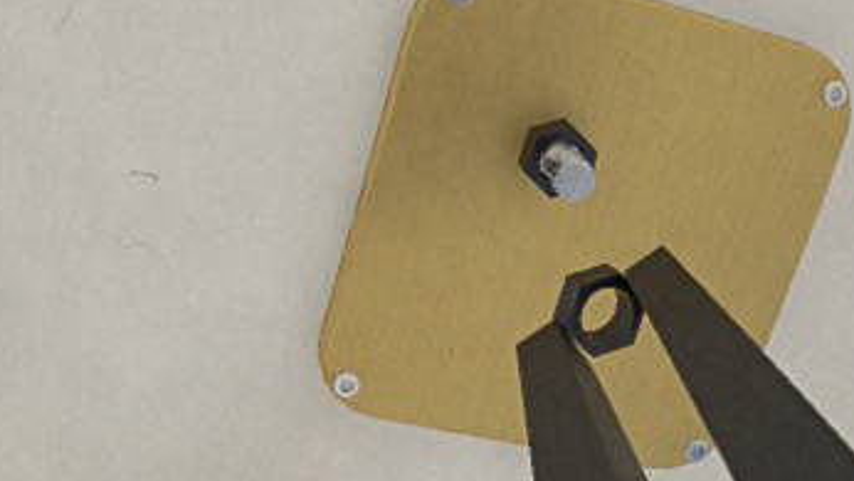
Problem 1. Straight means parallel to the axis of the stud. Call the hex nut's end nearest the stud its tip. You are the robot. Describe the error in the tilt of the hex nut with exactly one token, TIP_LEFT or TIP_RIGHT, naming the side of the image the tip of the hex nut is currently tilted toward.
TIP_LEFT

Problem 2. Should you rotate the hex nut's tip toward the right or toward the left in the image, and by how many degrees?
Toward the right, 7.4°

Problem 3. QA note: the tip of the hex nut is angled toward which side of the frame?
Left

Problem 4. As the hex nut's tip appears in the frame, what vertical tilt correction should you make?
Tip tilted up

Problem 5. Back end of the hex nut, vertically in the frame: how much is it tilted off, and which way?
8.4°, up

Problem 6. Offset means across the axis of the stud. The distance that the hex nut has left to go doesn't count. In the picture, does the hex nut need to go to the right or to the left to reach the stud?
It needs to go to the right.

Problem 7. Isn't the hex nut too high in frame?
No

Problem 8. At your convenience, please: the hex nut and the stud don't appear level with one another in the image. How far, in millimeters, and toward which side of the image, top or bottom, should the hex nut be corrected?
Toward the top, 8.2 mm
